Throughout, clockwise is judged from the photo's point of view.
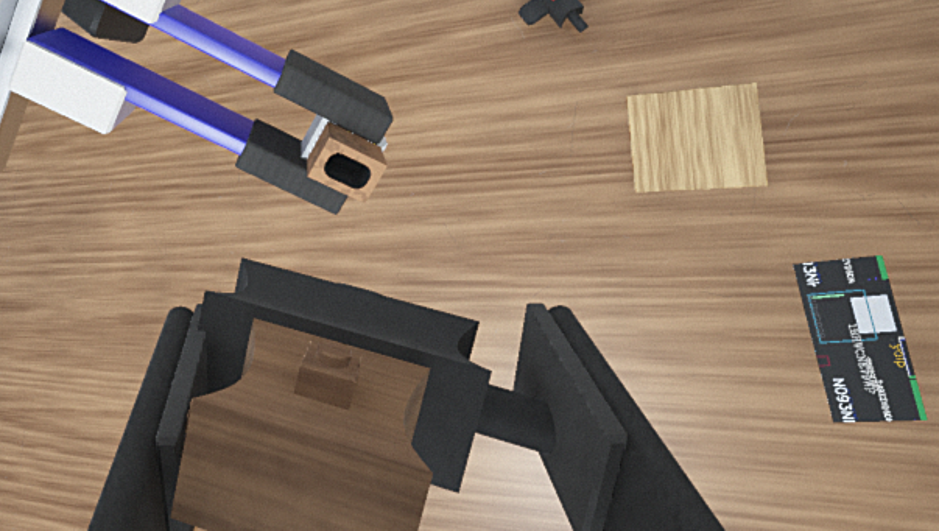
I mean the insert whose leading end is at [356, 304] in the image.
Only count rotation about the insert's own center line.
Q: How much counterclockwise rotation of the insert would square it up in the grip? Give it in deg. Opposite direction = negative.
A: 11.9
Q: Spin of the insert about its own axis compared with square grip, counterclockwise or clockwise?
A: clockwise
